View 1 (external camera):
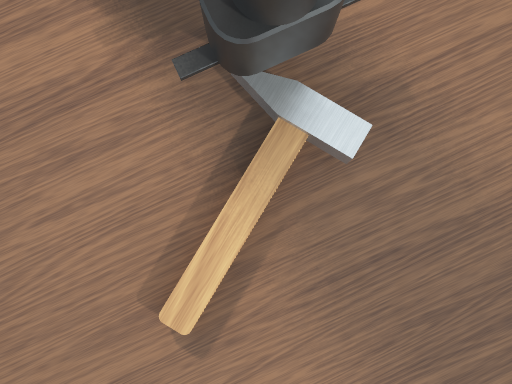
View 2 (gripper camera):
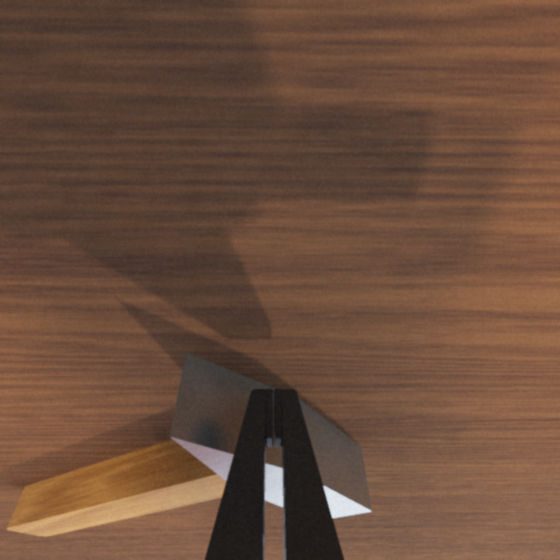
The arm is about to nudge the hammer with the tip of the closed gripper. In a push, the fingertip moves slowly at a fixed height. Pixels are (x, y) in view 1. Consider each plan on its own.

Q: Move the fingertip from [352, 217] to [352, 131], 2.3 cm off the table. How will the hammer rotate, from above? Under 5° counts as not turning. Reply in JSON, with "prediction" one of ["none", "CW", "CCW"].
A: {"prediction": "CCW"}

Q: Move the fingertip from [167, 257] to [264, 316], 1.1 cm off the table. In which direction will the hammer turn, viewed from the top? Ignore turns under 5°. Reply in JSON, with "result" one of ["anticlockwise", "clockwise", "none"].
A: {"result": "anticlockwise"}

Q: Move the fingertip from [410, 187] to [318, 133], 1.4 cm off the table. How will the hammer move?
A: It slides along with almost no turn.
